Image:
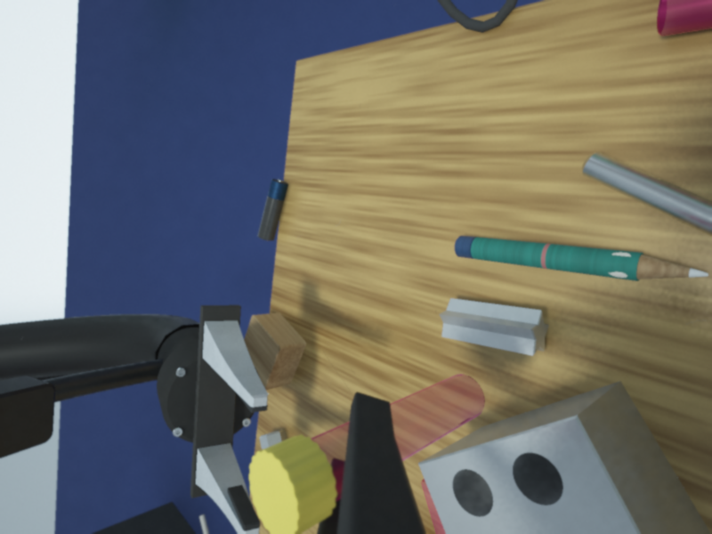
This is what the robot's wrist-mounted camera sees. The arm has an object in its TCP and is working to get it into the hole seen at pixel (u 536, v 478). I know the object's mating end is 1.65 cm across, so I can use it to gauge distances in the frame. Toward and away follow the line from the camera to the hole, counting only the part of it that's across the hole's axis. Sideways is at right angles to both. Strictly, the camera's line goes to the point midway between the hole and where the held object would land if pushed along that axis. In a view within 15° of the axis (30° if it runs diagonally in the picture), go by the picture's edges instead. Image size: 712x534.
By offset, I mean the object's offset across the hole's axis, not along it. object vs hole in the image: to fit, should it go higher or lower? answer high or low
low
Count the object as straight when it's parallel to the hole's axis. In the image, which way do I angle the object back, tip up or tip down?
Tip down
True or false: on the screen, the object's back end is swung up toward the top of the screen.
False
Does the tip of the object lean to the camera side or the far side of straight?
It leans to the camera side, by 3°.
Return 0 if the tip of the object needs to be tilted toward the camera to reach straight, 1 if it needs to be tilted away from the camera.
1
